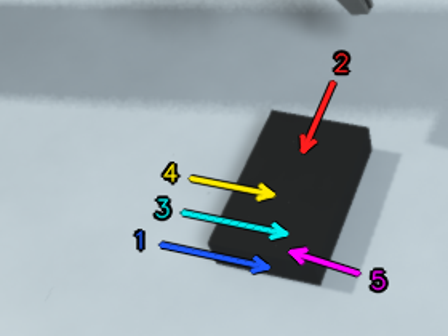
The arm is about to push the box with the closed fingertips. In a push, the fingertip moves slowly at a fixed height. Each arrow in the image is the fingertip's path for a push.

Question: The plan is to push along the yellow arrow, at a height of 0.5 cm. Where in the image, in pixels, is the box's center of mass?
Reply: [294, 193]

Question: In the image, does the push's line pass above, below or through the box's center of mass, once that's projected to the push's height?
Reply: Through it

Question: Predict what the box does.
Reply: It slides along with almost no turn.
